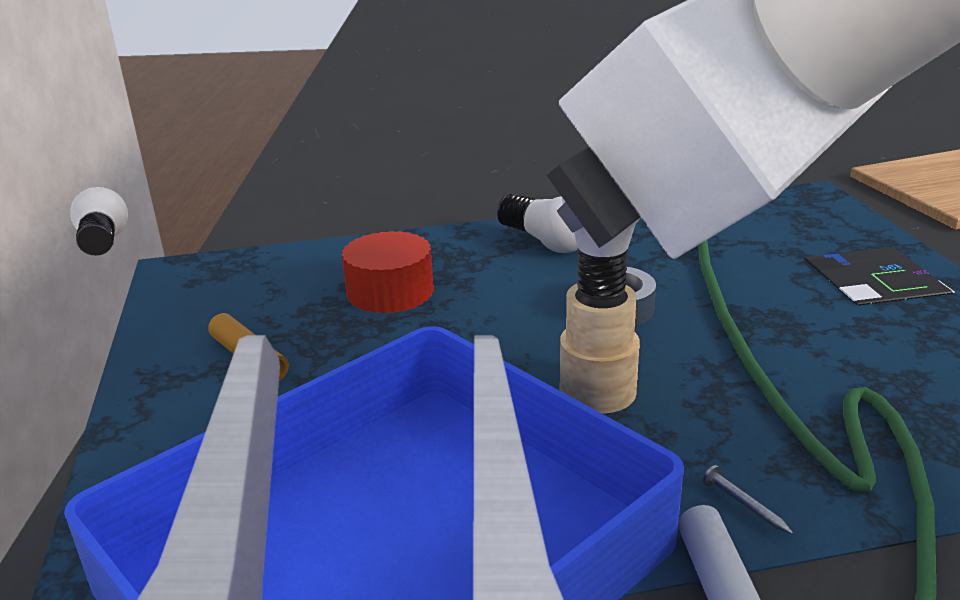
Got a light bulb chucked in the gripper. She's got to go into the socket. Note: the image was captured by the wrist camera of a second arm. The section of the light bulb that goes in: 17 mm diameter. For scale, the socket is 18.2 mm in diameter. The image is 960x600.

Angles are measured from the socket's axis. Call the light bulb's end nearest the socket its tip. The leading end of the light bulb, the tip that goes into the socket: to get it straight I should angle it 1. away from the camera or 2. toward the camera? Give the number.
2
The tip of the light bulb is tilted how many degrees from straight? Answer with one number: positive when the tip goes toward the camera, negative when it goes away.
-3°
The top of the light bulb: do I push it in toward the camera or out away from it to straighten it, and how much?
Out away from the camera, 3 degrees
